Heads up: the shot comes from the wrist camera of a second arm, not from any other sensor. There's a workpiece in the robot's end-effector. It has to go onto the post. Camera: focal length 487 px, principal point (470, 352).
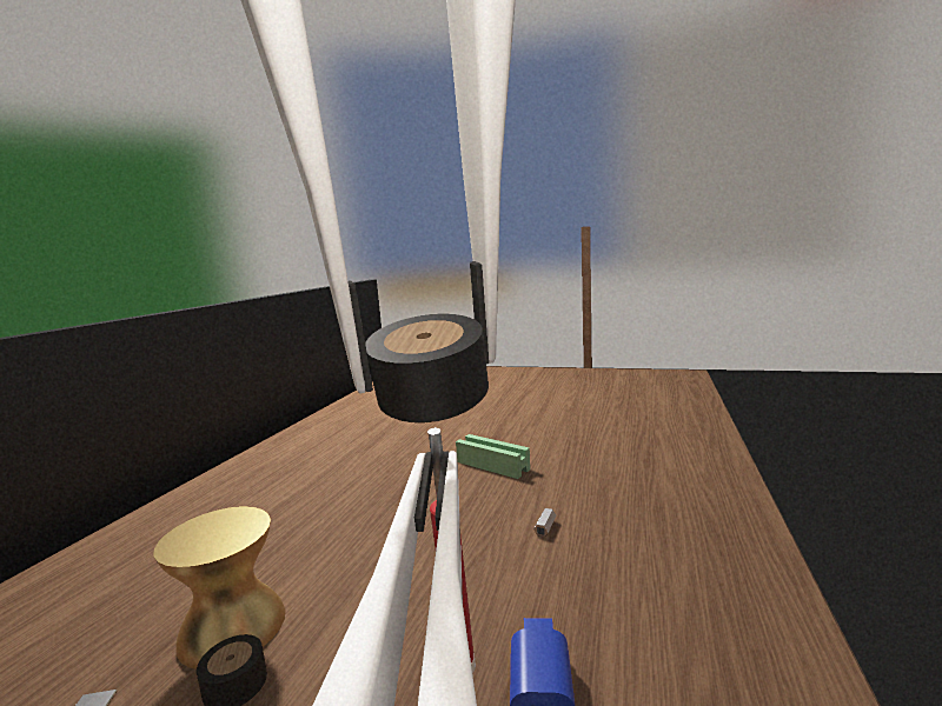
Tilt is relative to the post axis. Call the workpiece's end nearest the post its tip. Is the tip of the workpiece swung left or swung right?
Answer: It's swung right.
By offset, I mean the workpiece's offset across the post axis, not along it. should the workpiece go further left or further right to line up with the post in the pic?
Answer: further left
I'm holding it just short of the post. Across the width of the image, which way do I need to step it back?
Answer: To the left.
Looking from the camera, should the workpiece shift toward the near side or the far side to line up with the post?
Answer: Near side
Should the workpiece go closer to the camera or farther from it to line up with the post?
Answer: Closer
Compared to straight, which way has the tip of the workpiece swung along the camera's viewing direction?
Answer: Away from the camera
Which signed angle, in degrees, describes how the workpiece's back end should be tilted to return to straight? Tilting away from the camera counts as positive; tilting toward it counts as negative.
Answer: +4°
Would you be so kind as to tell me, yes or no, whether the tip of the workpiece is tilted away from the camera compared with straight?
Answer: Yes
